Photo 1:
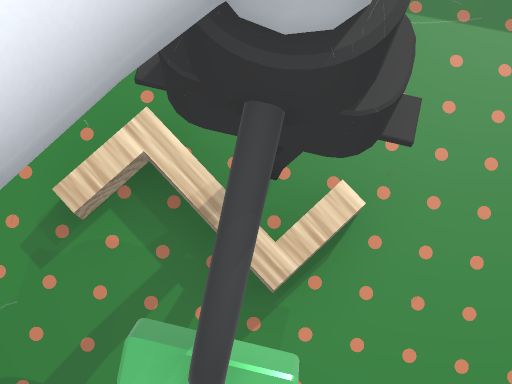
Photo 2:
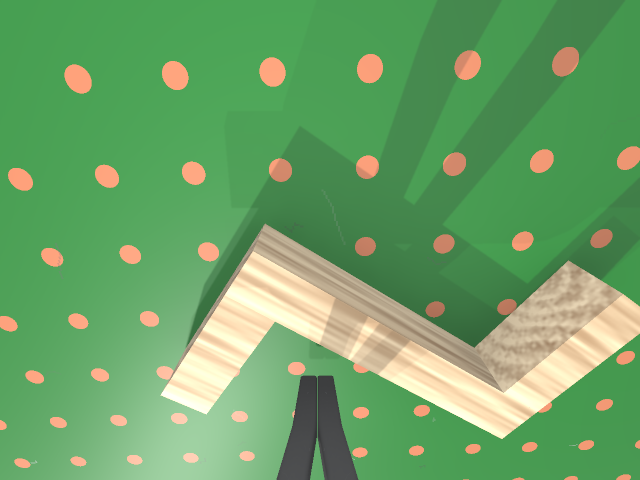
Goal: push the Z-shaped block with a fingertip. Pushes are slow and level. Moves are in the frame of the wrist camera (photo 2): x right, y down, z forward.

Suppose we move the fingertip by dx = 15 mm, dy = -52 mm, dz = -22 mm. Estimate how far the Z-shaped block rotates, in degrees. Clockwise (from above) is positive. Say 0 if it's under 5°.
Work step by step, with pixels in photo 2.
The push goes from [317, 383] to [362, 256].
In photo 2, it goes mostly up.
The center of mass is at [389, 336].
The push's line passes left of the center of mass.
Pushing up, left of the center of mass, turns it clockwise.
Answer: 25
